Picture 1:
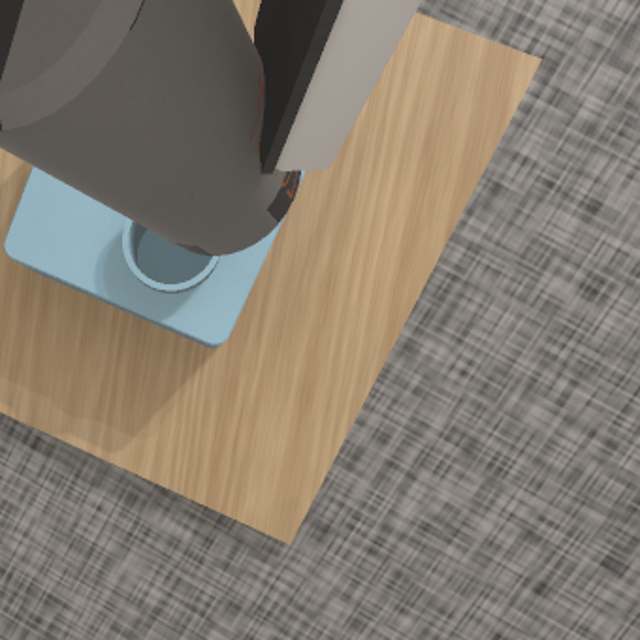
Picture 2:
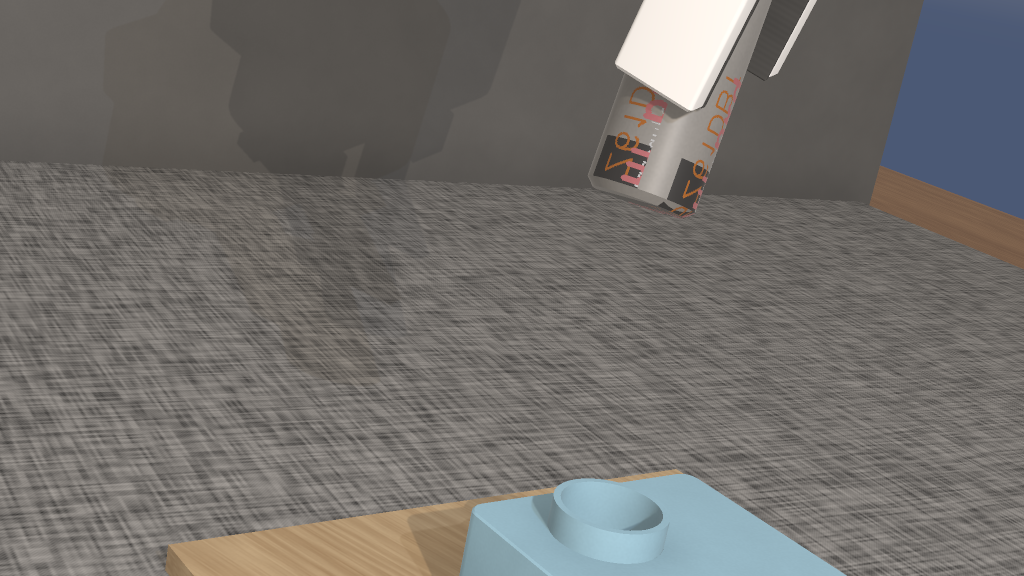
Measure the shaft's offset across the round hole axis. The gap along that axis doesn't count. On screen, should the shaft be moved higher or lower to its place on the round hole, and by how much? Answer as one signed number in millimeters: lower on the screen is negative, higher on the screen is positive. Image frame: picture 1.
+6 mm
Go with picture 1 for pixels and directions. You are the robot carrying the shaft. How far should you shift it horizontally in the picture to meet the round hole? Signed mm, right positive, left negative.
-12 mm
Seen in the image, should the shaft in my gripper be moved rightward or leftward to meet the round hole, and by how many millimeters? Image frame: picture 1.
Leftward, 12 mm
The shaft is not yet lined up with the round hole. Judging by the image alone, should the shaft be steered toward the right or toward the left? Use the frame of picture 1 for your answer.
Toward the left
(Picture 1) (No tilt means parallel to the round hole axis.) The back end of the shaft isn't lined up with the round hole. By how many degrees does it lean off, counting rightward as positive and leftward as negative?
-18°
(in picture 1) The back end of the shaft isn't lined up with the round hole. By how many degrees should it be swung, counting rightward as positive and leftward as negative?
+18°
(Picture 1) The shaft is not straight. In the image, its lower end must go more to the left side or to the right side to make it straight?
left
